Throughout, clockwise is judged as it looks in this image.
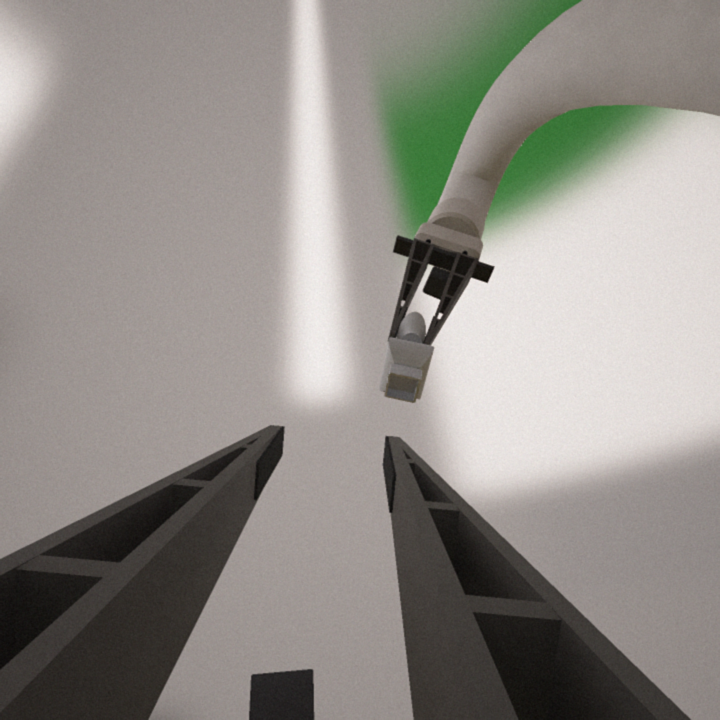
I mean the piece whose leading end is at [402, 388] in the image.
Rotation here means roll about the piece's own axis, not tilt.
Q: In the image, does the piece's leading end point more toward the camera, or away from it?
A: Toward
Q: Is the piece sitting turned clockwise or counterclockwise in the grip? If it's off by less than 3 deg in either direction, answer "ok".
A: Counterclockwise
